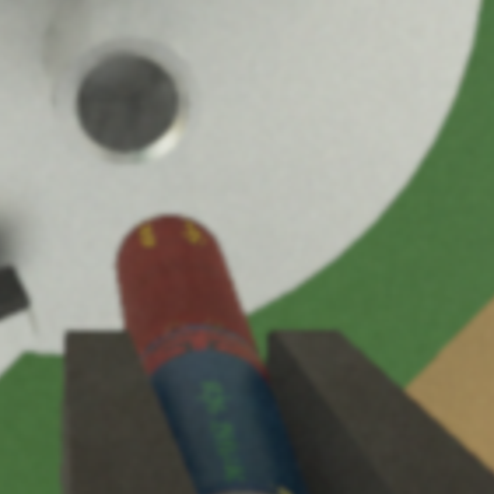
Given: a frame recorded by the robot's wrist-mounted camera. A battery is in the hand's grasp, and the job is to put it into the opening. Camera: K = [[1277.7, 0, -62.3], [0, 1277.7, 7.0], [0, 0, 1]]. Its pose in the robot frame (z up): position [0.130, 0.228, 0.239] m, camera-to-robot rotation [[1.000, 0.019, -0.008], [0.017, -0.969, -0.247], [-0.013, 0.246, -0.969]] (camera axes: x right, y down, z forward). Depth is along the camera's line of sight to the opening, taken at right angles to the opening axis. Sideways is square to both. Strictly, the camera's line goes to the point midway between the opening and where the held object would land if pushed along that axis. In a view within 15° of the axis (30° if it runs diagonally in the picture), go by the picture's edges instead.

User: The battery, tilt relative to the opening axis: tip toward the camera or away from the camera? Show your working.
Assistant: Tip at (169, 263)
30 mm back along its center line: (211, 435)
If it were straight, that would be at (235, 443)
The difference has a component of 14.4 px toward the camera
At about 12.07 px/mm, that's 14.4 / 12.07 = 1.2 mm
Its back end leans asin(1.2 / 30) = 2° that way, so its tip points away from the camera
Final answer: away
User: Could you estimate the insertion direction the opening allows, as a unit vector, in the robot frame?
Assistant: [0.00, 0.00, -1.00]
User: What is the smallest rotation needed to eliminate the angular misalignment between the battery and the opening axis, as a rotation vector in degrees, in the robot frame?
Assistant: [1, 3, 0]
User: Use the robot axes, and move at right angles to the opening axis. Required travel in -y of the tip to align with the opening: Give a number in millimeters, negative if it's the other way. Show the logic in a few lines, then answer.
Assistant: Move right ≈ 1.9 mm, along [0.92, 0.39, 0.00]
Move away from the camera ≈ -5.4 mm, along [0.39, -0.92, 0.00]
y: 1.9 × 0.39 + -5.4 × -0.92 = 5.7 mm
Final answer: -5.7
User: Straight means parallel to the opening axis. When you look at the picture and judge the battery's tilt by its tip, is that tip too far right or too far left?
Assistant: The tip is too far right.
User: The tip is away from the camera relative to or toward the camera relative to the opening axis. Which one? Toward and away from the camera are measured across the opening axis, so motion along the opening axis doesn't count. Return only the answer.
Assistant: away
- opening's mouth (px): (128, 107)
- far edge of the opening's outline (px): (146, 153)
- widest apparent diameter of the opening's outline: 105 px
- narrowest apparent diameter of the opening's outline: 98 px
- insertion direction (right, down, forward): [0.01, -0.25, 0.97]
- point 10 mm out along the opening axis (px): (140, 136)
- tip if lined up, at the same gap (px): (169, 207)
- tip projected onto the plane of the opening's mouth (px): (128, 153)
